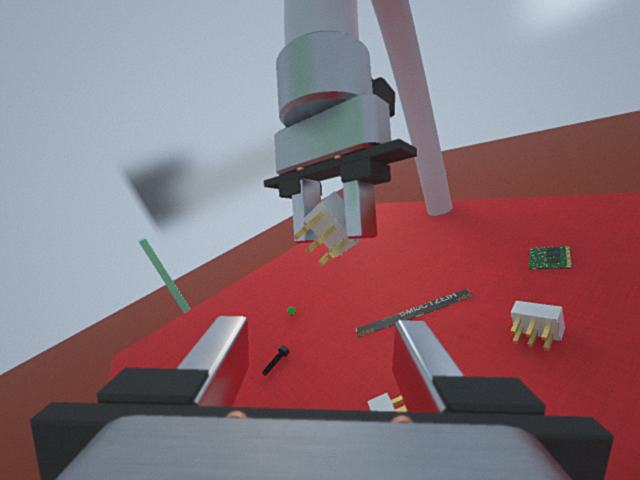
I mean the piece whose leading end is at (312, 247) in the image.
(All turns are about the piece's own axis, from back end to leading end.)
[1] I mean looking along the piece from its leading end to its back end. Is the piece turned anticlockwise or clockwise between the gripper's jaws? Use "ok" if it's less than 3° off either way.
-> Anticlockwise
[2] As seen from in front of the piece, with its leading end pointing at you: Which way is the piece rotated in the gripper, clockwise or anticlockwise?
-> Anticlockwise
